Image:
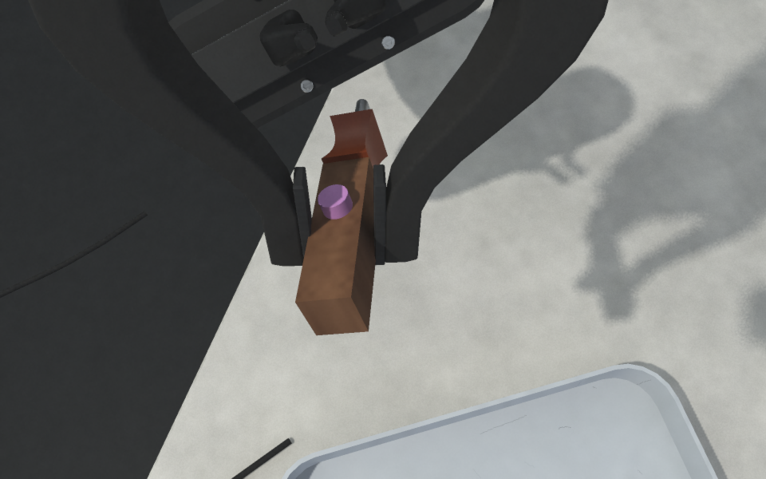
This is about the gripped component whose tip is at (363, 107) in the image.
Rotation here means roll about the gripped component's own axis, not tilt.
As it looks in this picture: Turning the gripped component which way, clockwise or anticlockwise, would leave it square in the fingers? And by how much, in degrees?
15 degrees clockwise
